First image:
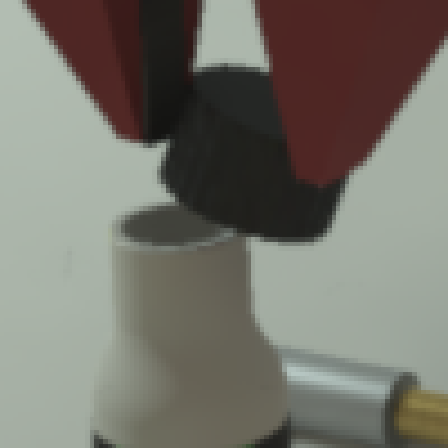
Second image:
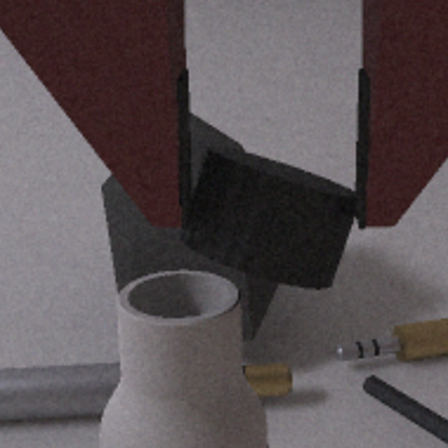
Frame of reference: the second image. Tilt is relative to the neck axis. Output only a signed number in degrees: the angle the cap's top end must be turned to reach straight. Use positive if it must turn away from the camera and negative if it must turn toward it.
-12

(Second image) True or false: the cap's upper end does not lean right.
false

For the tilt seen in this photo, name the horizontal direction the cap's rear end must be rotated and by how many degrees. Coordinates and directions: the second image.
Left, 19°

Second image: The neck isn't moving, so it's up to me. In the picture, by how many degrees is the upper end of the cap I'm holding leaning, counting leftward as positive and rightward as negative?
-19°

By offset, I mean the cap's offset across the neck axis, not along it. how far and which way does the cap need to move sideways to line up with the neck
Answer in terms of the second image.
9.3 mm left

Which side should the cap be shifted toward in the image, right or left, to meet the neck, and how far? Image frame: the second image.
Left, 9.3 mm
